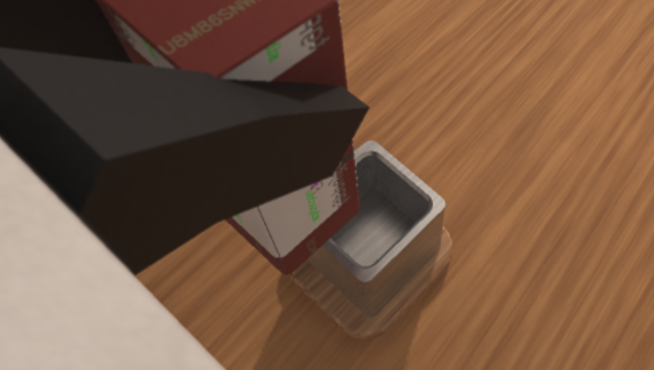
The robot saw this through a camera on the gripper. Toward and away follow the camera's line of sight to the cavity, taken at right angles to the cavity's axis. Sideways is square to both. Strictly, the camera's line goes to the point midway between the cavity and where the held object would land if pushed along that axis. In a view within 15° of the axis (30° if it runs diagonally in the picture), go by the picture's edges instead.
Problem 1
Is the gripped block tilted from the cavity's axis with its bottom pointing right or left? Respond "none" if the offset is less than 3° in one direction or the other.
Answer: none

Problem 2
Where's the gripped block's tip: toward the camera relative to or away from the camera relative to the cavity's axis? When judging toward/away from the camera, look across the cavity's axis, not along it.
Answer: Toward

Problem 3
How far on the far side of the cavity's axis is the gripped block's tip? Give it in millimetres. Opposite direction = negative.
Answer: -3.5

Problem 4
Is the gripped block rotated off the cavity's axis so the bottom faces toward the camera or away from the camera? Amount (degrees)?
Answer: 2° away
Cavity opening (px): [368, 206]
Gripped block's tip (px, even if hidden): [293, 211]
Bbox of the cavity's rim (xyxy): [300, 150, 433, 269]
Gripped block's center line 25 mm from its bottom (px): [278, 167]
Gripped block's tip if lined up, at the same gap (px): [365, 180]
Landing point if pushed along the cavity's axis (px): [302, 236]
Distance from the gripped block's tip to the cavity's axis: 19.5 mm
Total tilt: 2°
